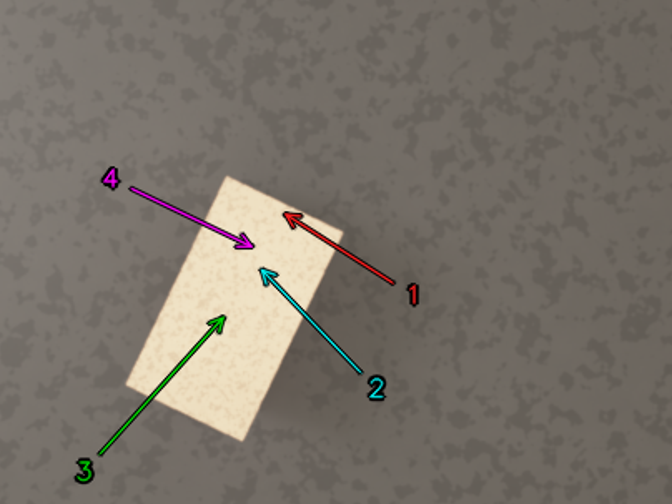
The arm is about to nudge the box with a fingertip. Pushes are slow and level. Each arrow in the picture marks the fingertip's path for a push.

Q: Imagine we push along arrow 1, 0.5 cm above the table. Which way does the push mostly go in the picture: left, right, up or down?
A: left

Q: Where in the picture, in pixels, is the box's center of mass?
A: [238, 302]

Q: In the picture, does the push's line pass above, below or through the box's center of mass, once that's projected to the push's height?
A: Above it

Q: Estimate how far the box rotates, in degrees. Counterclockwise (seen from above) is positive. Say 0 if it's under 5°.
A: 37
